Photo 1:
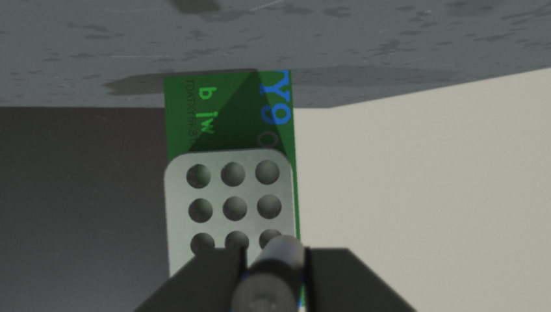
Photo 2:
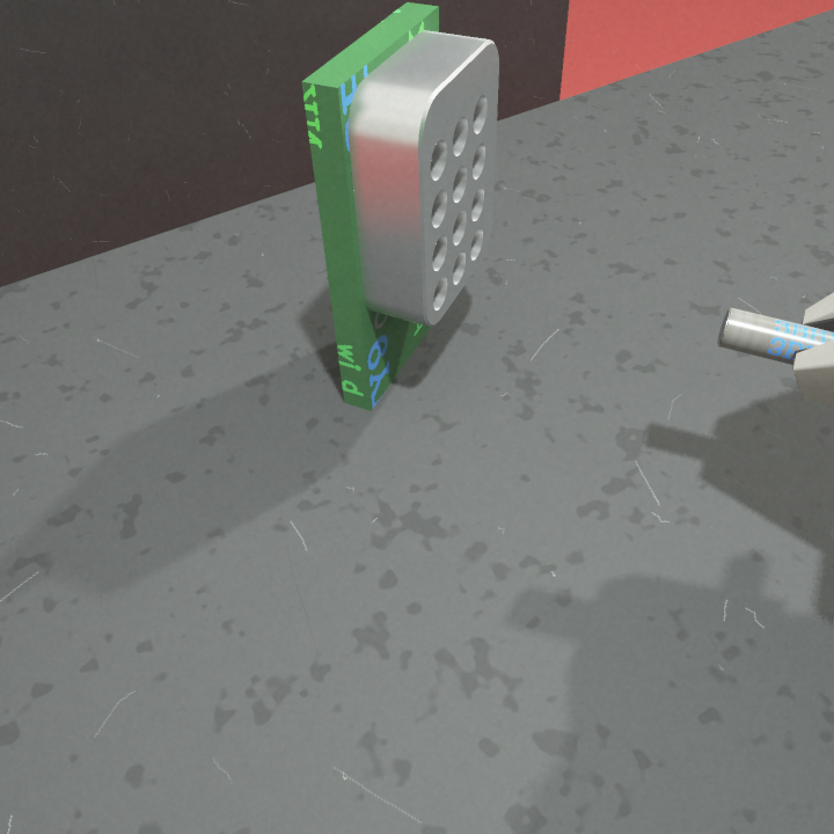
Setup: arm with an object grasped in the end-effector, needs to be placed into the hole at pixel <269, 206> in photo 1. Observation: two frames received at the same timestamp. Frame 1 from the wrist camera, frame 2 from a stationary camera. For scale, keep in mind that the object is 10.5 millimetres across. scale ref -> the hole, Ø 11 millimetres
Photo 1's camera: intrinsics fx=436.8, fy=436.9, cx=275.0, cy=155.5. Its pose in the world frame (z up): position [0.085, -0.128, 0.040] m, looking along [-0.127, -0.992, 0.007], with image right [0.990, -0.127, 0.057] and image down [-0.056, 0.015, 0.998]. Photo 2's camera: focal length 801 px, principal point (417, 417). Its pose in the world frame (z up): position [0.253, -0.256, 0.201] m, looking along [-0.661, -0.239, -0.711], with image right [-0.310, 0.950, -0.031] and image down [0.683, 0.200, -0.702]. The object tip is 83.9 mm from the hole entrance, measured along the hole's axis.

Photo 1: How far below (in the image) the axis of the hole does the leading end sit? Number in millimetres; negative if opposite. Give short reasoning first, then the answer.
Leading end at (285, 255), hole at (269, 206)
Gap along the axis ≈ 83.9 mm
Pushed straight in, it lands at (281, 210)
Its miss has a component of 3.9 px toward the bottom of the picture
Scale that way ≈ 2.28 px/mm
Offset = 3.9 / 2.28 = 1.7 mm
=> +1.7
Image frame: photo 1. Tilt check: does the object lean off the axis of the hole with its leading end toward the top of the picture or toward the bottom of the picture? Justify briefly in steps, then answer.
Leading end at (285, 255)
30 mm back along its center line: (273, 284)
If it were straight, that would be at (288, 295)
The difference has a component of 11.0 px toward the top of the picture
At about 5.6 px/mm, that's 11.0 / 5.6 = 2.0 mm
Its rear end leans asin(2.0 / 30) = 4° that way, so its leading end points toward the bottom of the picture
=> down
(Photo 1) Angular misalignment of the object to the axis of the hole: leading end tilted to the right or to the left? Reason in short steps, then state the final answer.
Leading end at (285, 255)
30 mm back along its center line: (273, 284)
If it were straight, that would be at (288, 295)
The difference has a component of 15.9 px to the left
At about 5.61 px/mm, that's 15.9 / 5.61 = 2.8 mm
Its rear end leans asin(2.8 / 30) = 5° that way, so its leading end points to the right
=> right
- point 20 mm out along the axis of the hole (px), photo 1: (268, 213)
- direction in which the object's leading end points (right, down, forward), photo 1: [0.10, 0.06, 0.99]
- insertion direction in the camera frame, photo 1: [0.00, -0.01, 1.00]
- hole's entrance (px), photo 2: (439, 253)
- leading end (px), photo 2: (723, 326)
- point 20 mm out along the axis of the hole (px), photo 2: (502, 267)
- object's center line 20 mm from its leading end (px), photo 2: (802, 346)
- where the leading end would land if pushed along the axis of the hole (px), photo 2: (432, 256)
